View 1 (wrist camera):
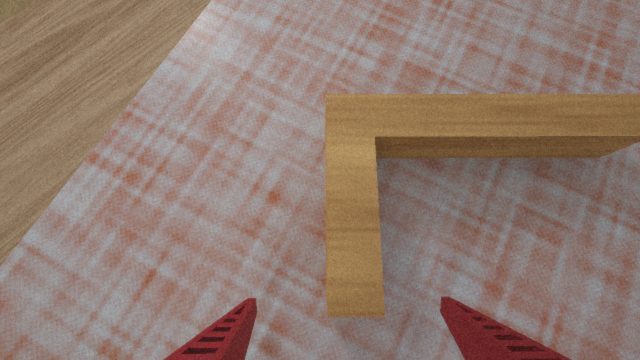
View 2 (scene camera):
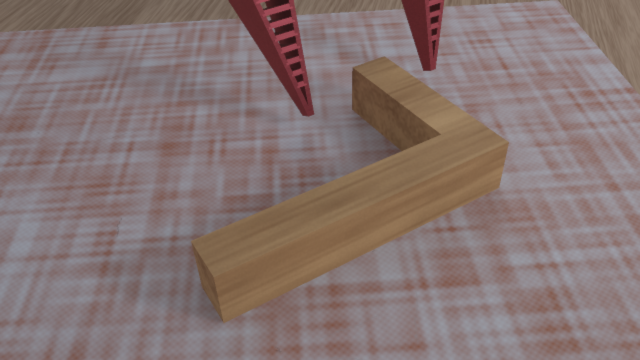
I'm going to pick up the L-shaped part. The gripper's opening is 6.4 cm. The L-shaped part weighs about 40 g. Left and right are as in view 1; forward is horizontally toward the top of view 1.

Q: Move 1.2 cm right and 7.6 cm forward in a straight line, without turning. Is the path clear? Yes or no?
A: No
